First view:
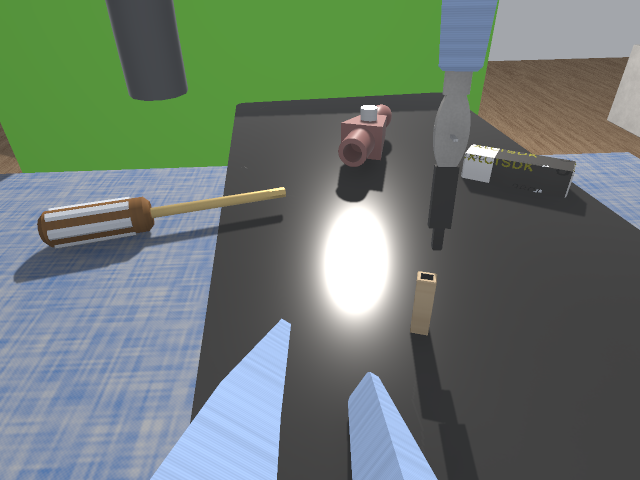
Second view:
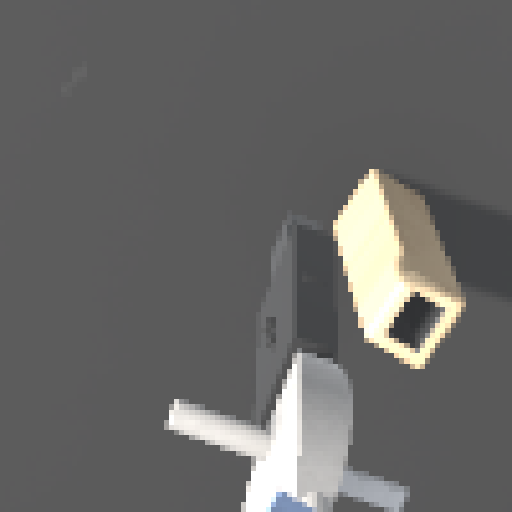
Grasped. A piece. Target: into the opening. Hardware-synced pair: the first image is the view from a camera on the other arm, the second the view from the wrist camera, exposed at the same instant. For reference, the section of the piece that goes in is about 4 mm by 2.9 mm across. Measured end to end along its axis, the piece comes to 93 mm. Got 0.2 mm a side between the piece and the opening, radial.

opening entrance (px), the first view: [427, 276]
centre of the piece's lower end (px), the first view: [436, 248]
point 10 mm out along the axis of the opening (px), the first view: [430, 255]
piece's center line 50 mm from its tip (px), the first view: [452, 125]
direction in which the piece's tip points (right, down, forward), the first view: [0.02, 0.88, 0.47]
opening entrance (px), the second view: [415, 322]
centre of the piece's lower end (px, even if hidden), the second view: [295, 235]
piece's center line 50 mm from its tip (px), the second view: [295, 485]
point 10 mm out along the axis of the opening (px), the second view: [431, 368]
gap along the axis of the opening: 3.7 mm
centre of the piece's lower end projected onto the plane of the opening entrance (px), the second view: [292, 220]
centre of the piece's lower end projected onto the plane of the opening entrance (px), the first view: [435, 256]

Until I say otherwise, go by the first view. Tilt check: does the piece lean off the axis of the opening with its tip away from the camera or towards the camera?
towards

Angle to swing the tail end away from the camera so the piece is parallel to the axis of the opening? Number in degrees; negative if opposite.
-5

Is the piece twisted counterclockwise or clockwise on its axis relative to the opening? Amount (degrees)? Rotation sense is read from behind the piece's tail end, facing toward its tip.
Hard to tell from this view: somewhere between 2° counterclockwise and 30° counterclockwise. I'd look again from closer, or from another side.

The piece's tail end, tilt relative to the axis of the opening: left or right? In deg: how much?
left, 1°

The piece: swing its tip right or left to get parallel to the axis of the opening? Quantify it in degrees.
left, 1°

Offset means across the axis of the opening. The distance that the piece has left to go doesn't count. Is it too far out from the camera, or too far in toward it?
Too far out from the camera, 14.6 mm.

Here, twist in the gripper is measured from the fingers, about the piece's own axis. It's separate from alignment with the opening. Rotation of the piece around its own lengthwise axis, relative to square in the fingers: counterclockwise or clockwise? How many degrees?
Can't tell exactly from this view: probably between 7° clockwise and 21° counterclockwise. I'd look again from closer, or from another side.

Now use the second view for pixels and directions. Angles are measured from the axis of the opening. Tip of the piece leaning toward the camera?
No

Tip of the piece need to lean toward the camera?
Yes
